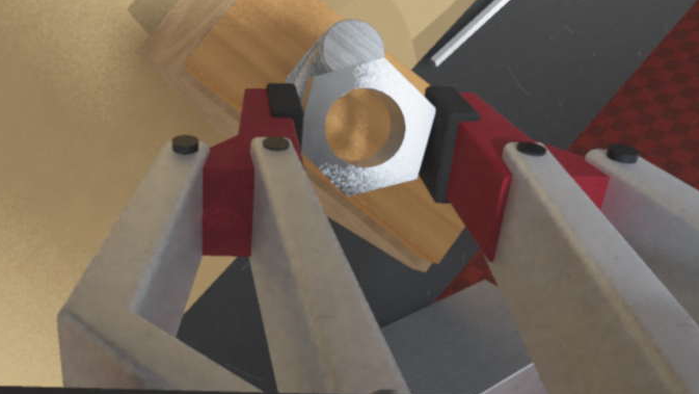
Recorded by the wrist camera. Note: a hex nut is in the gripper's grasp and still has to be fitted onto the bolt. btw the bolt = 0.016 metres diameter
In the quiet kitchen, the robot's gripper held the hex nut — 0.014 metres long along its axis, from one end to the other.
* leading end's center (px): (353, 124)
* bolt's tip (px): (353, 49)
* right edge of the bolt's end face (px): (383, 49)
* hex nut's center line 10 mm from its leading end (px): (362, 126)
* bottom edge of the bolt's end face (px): (354, 79)
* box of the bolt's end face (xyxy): [323, 20, 383, 79]
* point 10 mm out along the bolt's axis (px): (365, 39)
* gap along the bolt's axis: 5 mm
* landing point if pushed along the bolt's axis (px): (348, 126)
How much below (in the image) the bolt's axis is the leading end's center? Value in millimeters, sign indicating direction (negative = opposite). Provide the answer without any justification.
19
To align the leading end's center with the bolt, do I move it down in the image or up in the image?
up
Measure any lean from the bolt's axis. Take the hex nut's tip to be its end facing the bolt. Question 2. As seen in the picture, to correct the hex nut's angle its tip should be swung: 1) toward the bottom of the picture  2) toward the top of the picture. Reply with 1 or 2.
1
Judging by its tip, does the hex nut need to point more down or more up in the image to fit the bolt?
down
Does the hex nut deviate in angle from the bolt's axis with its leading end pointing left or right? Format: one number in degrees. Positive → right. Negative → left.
5
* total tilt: 11°
